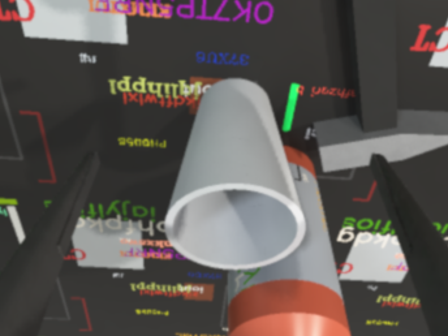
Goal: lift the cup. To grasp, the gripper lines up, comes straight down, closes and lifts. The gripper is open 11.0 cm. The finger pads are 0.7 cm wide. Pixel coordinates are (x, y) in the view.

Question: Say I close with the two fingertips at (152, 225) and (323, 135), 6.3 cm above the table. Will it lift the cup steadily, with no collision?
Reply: Yes
